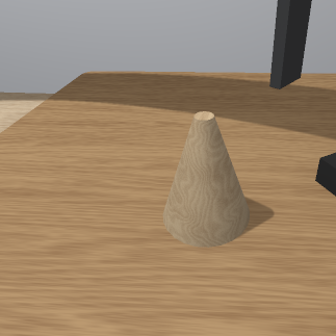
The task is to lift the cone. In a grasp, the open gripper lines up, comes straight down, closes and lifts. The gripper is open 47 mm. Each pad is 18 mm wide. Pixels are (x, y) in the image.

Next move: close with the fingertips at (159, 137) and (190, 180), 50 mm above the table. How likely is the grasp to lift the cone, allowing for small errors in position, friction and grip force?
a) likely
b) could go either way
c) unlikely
c
